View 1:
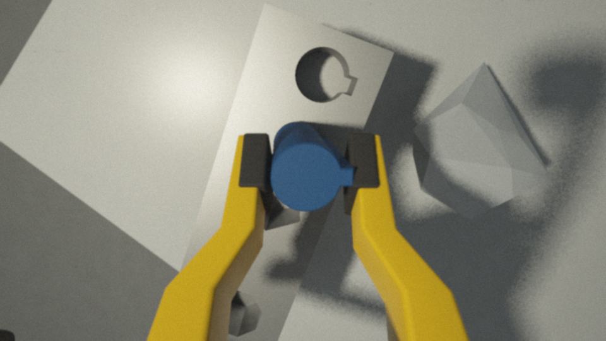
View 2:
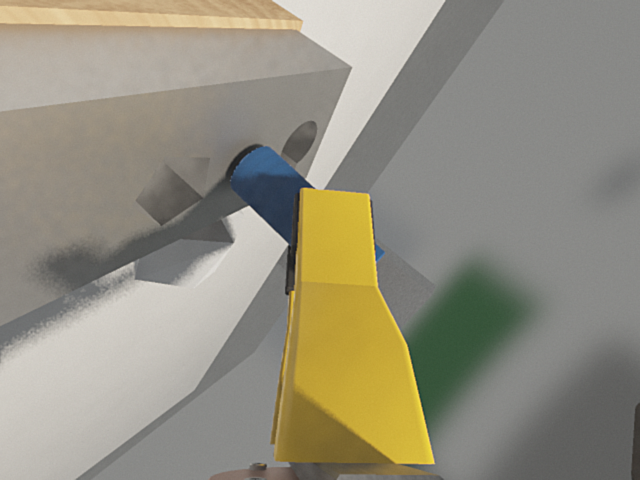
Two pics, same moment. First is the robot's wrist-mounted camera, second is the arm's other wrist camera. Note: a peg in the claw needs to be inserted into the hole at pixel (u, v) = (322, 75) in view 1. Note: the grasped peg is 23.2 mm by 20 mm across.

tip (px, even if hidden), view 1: [296, 144]
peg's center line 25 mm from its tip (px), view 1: [300, 157]
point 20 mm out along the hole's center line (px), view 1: [324, 73]
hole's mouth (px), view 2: [299, 145]
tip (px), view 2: [251, 168]
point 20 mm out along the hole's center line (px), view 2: [335, 173]
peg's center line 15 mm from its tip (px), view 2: [281, 196]
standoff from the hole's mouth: 2.7 mm
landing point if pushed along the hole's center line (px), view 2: [246, 164]
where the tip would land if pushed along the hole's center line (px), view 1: [296, 143]

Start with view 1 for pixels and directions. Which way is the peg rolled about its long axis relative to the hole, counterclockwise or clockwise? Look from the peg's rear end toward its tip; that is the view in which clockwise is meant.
counterclockwise

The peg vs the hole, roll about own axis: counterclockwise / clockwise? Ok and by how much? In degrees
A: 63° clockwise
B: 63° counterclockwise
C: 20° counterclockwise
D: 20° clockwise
C

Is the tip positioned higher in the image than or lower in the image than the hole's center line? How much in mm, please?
lower, 28.7 mm

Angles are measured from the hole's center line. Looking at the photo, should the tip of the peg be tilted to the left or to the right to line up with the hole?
To the right.

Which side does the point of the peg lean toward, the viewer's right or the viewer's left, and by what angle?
The viewer's left, 5°

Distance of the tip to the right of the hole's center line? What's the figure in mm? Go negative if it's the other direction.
-10.4
